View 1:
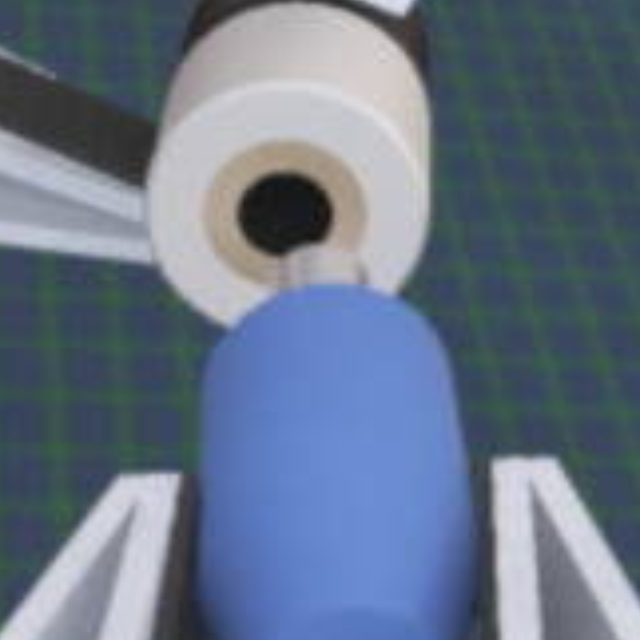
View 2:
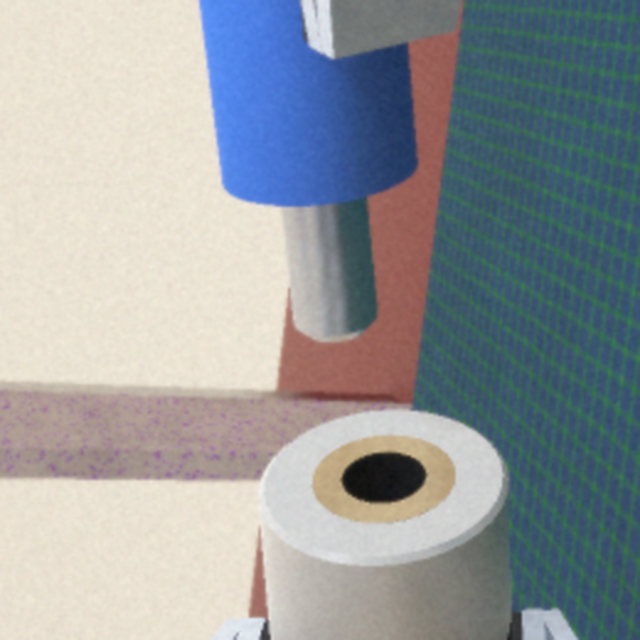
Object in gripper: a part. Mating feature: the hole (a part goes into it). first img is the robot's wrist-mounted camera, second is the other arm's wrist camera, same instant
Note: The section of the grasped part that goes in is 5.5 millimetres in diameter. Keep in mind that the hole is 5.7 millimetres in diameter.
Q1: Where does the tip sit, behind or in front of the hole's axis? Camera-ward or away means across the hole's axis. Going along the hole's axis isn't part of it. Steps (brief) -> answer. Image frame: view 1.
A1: View 1: tip at (318, 282), hole at (285, 214)
View 2: tip at (337, 329), hole at (384, 477)
Let g be the gap along the axis, d the offset away from view 1's camera, and s the offset to the right in view 1
s ≈ 2.3 mm
In view 1 it looks 3.3 mm out along the axis: 0.47 g + 0.88 d - 0.02 s = 3.3
In view 2 it looks 9.6 mm out along the axis: 0.81 g + 0.19 d + 0.56 s = 9.6
Solving: g = 10.7 mm, d = -1.9 mm
=> in front

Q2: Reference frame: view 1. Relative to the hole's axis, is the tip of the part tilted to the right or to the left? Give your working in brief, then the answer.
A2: Tip at (318, 282)
20 mm back along its center line: (335, 504)
If it were straight, that would be at (295, 506)
The difference has a component of 39.2 px to the right
At about 21.94 px/mm, that's 39.2 / 21.94 = 1.8 mm
Its rear end leans asin(1.8 / 20) = 5° that way, so its tip points to the left
=> left

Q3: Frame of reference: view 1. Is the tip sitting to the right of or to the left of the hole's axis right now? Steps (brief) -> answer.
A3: Tip at (318, 282), hole at (285, 214)
Gap along the axis ≈ 10.7 mm
Pushed straight in, it lands at (327, 189)
Its miss has a component of 39.0 px to the right
Scale that way ≈ 17.02 px/mm
Offset = 39.0 / 17.02 = 2.3 mm
=> right

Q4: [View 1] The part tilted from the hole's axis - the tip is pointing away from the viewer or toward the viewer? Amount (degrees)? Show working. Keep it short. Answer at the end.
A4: If it were straight, the part would be seen about 30° from end-on
It's seen about 29° from end-on
Its rear end leans 30 - 29 = 1° toward the viewer, so its tip points away from the viewer
=> away, 1°
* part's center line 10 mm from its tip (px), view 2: (322, 185)
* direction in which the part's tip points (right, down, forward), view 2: [0.06, 0.96, 0.29]
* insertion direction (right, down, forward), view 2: [0.01, 0.93, 0.36]
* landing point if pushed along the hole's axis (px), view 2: (345, 466)
